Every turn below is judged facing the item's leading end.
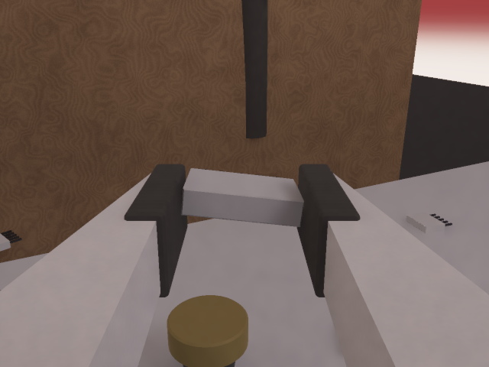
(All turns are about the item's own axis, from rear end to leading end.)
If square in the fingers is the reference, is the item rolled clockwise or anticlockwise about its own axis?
anticlockwise
